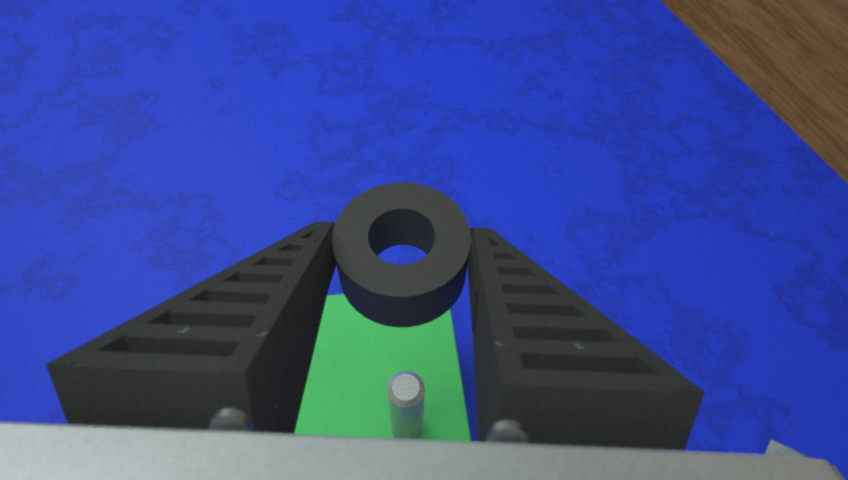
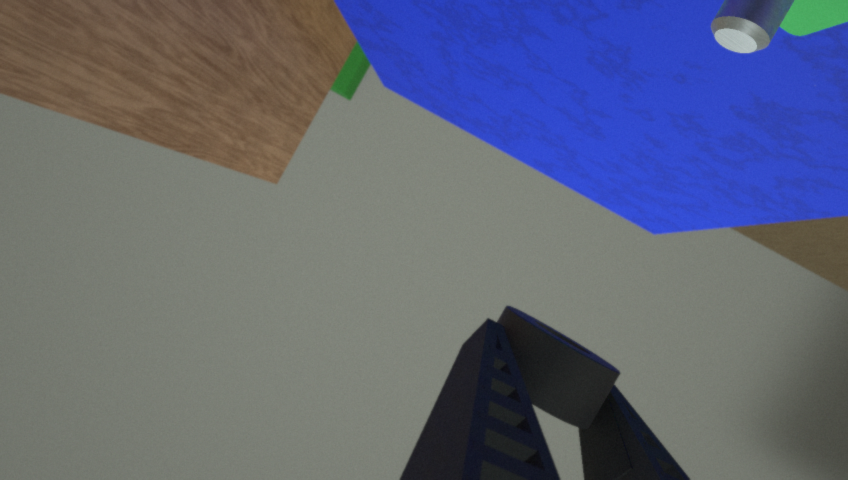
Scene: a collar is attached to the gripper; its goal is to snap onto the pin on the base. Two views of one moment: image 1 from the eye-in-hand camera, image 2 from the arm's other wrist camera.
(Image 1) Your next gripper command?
It's lined up and straight, so guide it straight on.
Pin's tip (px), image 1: (405, 387)
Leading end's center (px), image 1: (402, 270)
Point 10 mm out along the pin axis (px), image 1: (405, 377)
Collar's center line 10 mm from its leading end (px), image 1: (402, 248)
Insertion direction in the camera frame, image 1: [-0.01, 0.56, 0.83]
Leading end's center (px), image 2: (562, 337)
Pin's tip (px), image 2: (735, 41)
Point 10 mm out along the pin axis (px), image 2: (714, 76)
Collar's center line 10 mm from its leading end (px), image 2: (542, 371)
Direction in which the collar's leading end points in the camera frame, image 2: [0.49, -0.87, -0.03]
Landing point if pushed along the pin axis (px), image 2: (735, 40)
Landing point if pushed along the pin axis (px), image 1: (406, 387)

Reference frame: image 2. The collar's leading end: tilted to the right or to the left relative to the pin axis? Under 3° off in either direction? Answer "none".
none
